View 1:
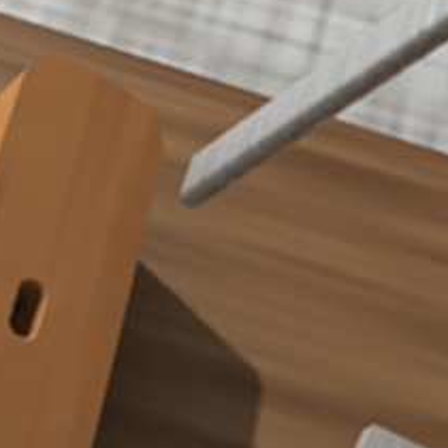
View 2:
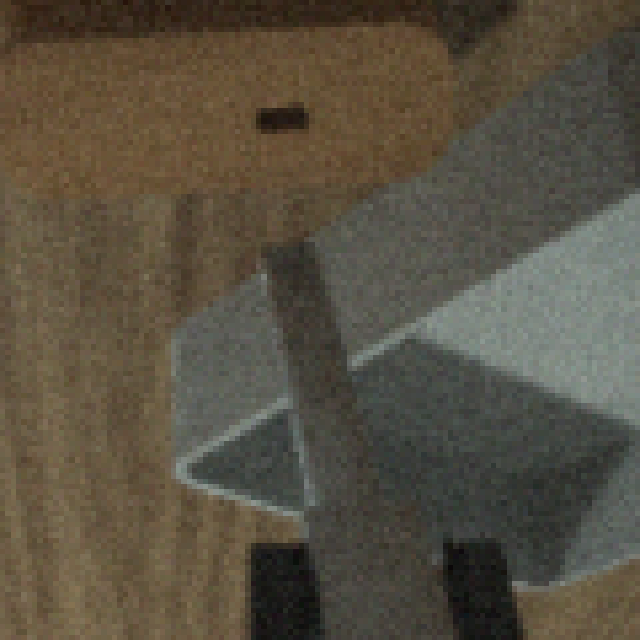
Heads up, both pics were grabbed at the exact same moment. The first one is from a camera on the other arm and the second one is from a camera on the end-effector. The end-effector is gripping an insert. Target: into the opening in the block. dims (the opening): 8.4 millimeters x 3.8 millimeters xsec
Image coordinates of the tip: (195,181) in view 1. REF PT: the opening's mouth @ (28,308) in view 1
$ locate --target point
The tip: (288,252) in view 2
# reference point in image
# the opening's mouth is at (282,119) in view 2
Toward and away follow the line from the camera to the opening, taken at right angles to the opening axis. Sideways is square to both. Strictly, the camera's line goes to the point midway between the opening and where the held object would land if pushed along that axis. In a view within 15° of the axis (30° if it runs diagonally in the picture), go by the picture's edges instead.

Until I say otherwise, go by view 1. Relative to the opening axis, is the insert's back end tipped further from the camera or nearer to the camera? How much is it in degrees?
Nearer, 5°

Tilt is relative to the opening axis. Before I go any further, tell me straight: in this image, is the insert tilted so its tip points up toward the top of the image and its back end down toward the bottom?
Yes

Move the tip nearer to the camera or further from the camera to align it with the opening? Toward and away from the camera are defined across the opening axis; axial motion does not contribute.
Nearer

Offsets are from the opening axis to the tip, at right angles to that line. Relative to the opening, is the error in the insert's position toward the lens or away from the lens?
Away from the lens
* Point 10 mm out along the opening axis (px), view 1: (65,279)
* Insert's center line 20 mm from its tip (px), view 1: (296,112)
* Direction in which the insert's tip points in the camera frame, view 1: [-0.52, 0.42, 0.74]
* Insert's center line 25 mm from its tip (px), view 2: (316,372)
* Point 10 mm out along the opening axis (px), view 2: (285,149)
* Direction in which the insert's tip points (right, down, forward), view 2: [-0.09, -0.50, 0.86]
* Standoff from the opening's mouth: 39.1 mm
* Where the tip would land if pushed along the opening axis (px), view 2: (278,117)
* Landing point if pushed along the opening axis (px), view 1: (31,306)

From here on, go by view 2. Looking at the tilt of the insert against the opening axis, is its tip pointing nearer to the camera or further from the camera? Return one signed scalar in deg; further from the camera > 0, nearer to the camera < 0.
-1
